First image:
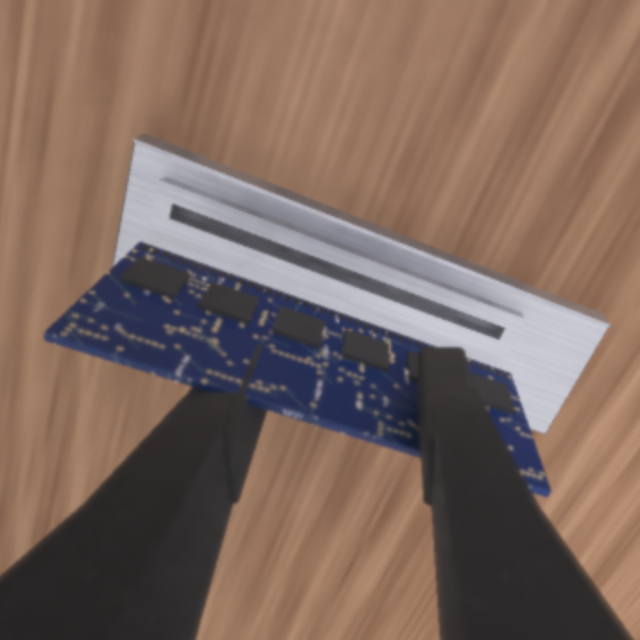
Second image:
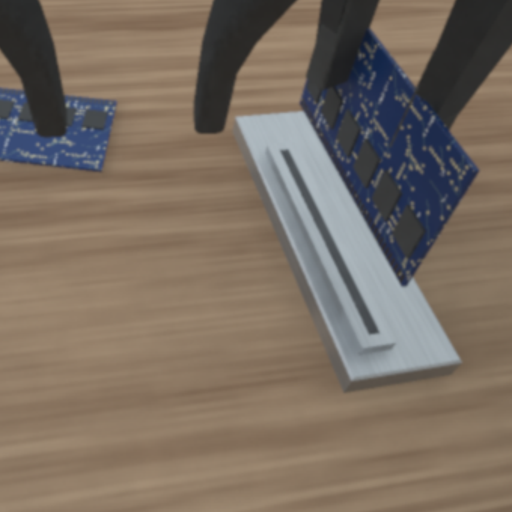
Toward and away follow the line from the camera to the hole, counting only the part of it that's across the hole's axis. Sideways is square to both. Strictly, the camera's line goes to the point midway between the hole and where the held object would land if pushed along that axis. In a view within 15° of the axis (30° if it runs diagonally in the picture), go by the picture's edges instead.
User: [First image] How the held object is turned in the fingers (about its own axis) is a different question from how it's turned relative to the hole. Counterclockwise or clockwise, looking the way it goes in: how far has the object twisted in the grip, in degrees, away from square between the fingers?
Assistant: clockwise, 20 degrees
